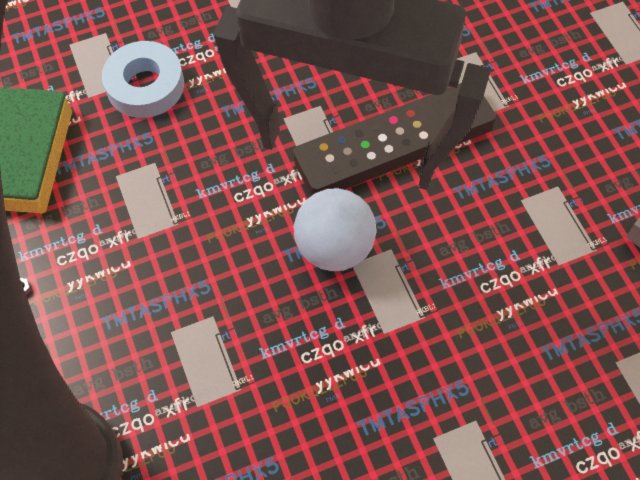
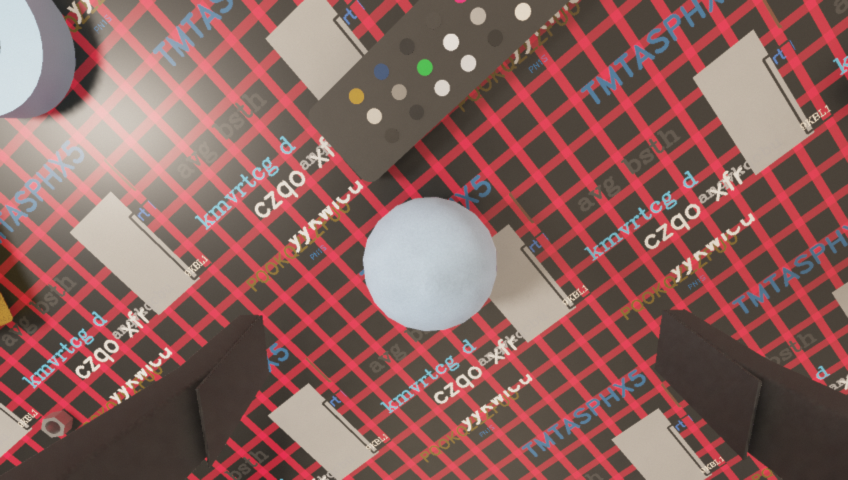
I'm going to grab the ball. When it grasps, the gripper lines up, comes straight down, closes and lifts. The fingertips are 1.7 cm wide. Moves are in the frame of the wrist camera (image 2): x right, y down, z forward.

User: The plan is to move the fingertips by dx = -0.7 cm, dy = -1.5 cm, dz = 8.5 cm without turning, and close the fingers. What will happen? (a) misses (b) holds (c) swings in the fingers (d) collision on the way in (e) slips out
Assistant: b
